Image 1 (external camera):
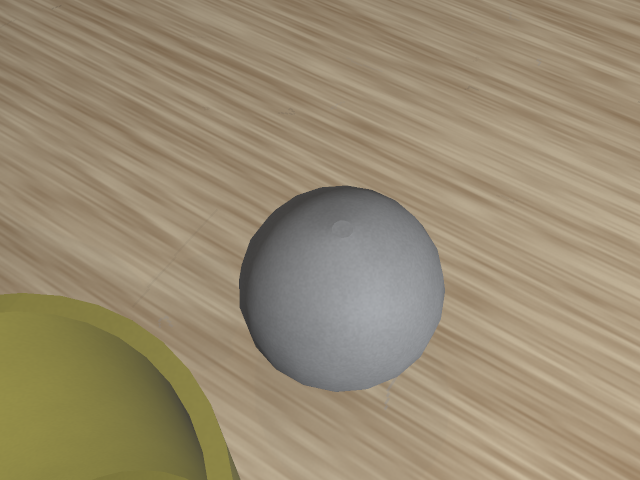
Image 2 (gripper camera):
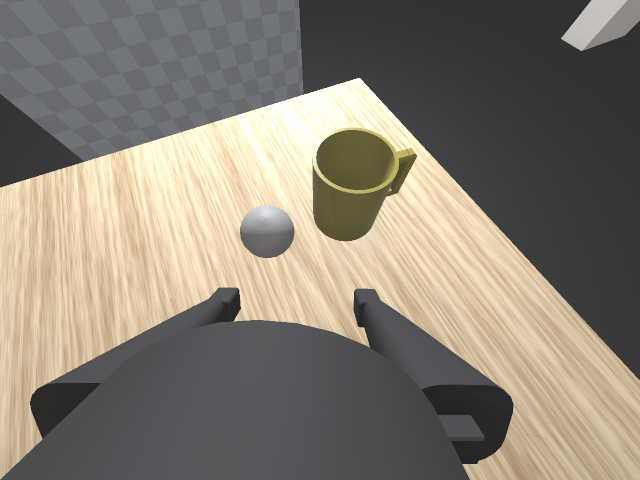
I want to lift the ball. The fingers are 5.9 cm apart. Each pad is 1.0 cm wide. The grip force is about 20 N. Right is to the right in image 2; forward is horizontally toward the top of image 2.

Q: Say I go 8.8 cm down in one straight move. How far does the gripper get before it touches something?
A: All the way
